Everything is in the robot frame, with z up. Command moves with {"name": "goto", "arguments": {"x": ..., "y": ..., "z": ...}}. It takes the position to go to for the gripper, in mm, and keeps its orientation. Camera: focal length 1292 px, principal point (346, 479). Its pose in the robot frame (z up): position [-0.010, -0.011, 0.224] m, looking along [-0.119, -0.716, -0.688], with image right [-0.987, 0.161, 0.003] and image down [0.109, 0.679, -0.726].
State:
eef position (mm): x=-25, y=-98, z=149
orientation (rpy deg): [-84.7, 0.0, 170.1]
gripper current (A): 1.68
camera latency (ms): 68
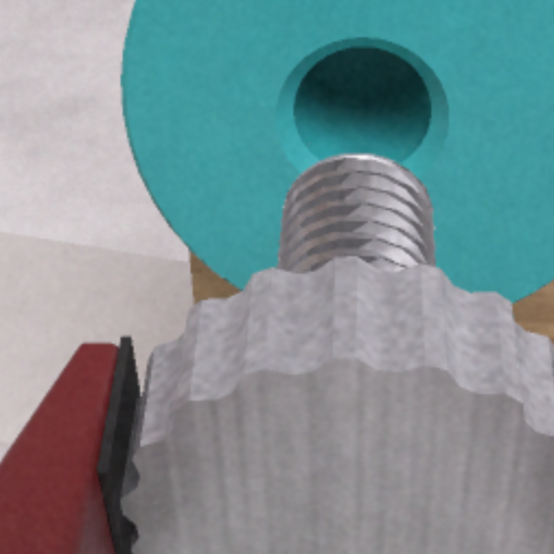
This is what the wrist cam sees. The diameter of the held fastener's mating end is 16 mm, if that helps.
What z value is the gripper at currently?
149

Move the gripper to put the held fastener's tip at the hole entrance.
{"name": "goto", "arguments": {"x": -29, "y": -119, "z": 148}}
